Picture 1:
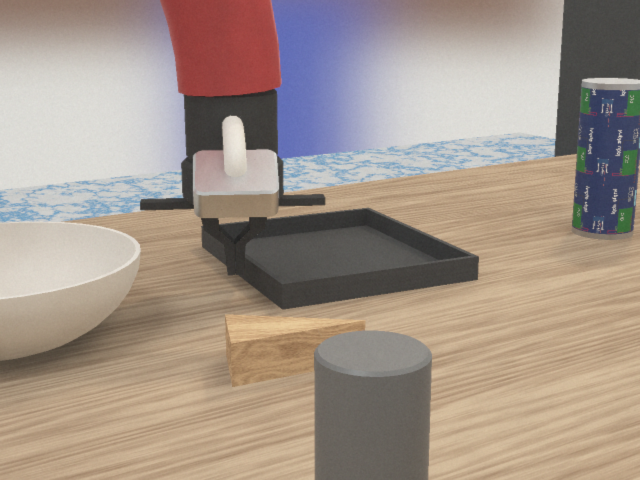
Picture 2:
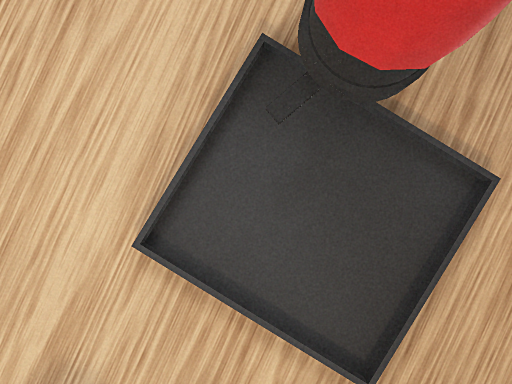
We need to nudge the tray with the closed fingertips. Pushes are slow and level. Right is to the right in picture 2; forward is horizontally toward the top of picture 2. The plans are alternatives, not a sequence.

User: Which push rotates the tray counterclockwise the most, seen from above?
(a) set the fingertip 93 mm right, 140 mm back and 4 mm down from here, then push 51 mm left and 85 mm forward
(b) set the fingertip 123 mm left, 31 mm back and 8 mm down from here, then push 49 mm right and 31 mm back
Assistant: (a)
